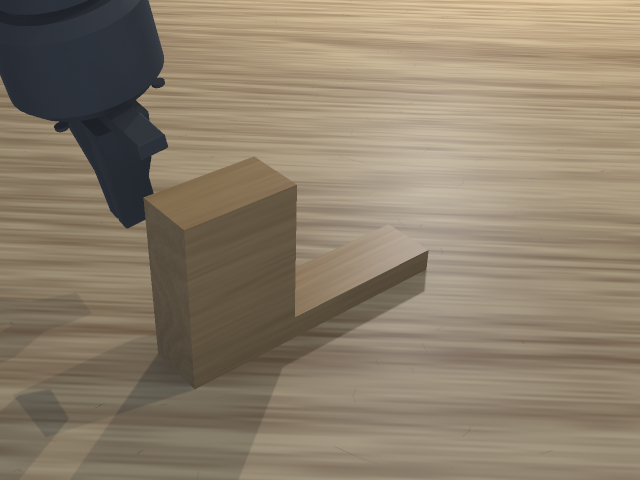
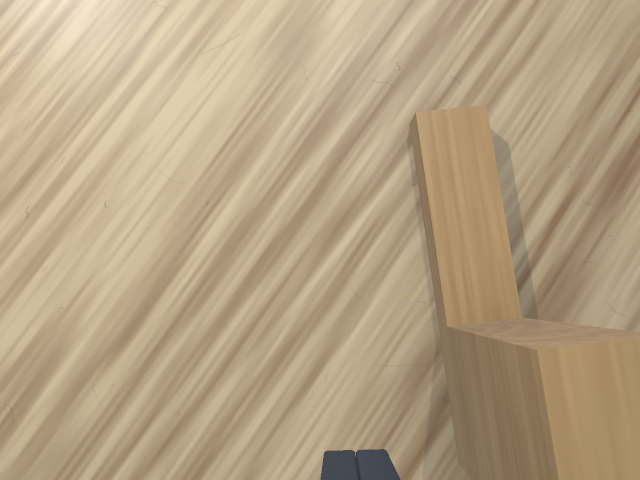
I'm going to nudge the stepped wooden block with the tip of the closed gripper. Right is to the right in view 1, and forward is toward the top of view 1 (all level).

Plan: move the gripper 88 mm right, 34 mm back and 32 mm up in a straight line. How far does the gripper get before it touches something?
About 31 mm
